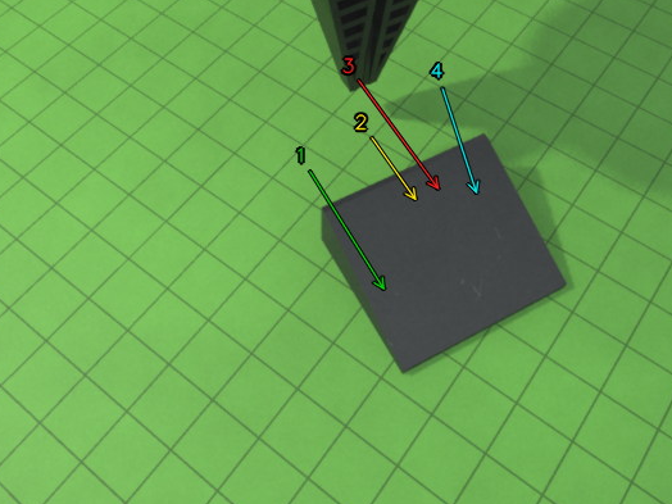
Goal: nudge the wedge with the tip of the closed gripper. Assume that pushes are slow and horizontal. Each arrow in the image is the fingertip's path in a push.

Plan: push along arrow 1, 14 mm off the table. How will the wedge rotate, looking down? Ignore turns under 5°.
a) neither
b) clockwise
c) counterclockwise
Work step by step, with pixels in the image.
The push goes from [309, 171] to [383, 288].
In the image, it goes mostly down.
The center of mass is at [432, 237]. Projected to the push's height, it's at [435, 225].
The push's line passes left of the center of mass.
Pushing down, left of the center of mass, turns it counterclockwise.
Answer: c
